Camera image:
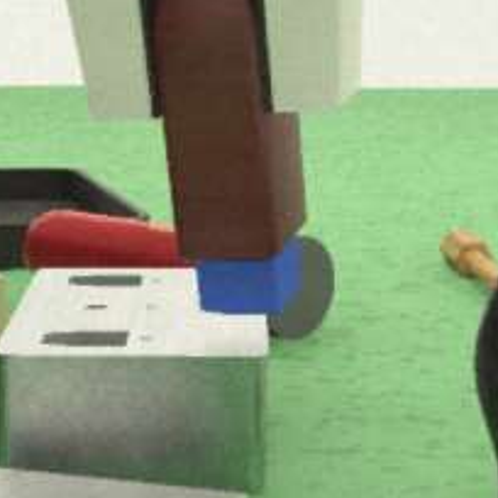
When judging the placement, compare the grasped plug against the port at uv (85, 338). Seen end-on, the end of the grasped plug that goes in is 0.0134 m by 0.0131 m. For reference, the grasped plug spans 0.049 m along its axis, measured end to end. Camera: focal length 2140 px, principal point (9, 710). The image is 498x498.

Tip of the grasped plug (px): (249, 301)
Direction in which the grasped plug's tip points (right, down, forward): [0.14, 0.87, 0.47]
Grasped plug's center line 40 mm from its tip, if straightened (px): (256, 30)

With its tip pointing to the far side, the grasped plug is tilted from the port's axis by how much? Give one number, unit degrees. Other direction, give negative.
9

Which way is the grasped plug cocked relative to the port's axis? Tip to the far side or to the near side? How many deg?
Far side, 9°

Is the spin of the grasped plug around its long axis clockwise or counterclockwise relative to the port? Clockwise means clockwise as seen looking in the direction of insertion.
Clockwise

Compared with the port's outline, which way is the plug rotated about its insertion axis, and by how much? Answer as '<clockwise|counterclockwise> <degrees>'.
clockwise 17

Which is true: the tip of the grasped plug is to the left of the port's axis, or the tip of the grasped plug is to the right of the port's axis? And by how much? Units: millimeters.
Right, 25 mm

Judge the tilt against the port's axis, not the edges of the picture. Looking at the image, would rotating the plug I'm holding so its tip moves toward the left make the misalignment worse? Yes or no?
No

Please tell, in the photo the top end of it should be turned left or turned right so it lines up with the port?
right
